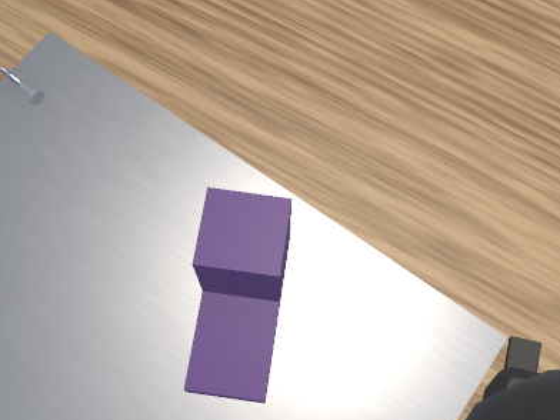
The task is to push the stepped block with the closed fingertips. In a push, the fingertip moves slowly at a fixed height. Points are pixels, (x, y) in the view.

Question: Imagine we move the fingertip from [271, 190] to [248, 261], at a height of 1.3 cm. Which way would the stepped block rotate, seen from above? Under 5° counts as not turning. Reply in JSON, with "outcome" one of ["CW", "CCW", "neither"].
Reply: {"outcome": "neither"}
